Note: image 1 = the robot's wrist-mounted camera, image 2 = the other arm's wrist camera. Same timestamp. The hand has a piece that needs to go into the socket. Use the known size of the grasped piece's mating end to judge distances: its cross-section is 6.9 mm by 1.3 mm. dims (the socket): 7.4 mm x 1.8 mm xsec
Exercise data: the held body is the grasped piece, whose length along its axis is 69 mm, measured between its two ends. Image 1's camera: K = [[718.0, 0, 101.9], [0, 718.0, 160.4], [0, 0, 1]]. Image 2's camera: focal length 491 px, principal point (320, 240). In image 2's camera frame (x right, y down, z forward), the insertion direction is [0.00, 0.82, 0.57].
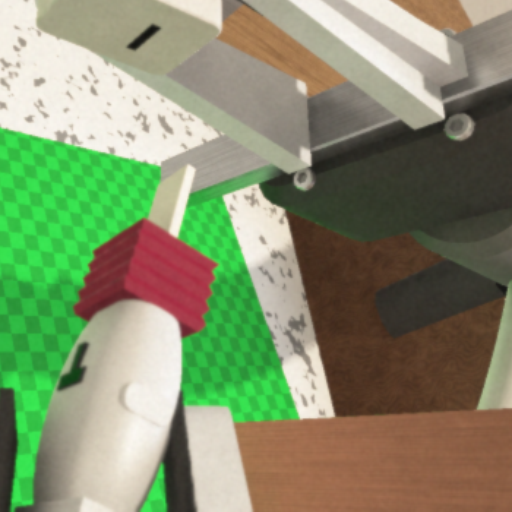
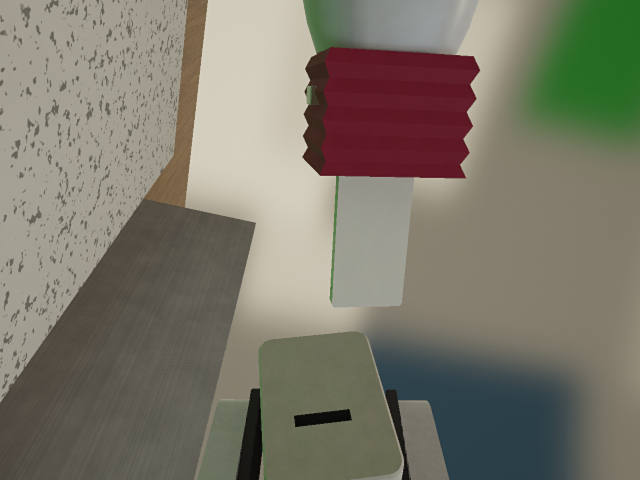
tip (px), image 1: (176, 176)
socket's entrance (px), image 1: (143, 37)
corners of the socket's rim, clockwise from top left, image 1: (125, 47), (152, 23), (162, 27), (134, 51)
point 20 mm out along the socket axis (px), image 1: (137, 156)
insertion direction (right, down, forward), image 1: [0.06, -0.90, 0.43]
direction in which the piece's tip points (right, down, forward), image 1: [0.28, -0.74, 0.61]
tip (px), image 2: (365, 304)
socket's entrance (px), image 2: (322, 417)
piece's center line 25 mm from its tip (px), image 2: (386, 27)
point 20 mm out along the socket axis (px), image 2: (323, 302)
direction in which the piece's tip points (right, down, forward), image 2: [-0.04, 0.96, 0.28]
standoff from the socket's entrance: 2.3 cm
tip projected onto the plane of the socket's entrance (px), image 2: (355, 443)
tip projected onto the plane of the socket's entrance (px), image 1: (179, 36)
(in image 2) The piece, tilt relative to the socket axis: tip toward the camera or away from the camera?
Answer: toward
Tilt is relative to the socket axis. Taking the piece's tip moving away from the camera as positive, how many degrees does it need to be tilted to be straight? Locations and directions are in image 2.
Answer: 18.4°
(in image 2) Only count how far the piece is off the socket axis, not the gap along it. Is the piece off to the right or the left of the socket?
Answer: It's off to the right.
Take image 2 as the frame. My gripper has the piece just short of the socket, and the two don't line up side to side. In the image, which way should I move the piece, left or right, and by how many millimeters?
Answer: Left, 4 mm
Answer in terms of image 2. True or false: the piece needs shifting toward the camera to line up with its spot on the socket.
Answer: False
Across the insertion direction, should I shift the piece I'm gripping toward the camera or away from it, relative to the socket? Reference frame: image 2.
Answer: I should shift it away from the camera.
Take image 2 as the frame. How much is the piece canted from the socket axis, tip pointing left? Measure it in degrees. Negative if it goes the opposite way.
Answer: +1.5
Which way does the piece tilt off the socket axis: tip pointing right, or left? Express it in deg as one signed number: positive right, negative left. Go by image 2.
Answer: -1.5
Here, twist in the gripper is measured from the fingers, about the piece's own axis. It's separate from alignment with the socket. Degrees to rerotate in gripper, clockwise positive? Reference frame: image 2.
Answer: -31.1°
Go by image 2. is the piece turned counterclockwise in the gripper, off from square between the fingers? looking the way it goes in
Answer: no
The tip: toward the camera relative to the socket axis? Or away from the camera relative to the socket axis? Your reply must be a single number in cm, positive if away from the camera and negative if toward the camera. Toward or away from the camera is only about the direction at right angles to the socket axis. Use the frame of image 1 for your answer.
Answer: -0.1
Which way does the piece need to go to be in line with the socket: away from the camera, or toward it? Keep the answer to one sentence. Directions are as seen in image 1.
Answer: It needs to go away from the camera.
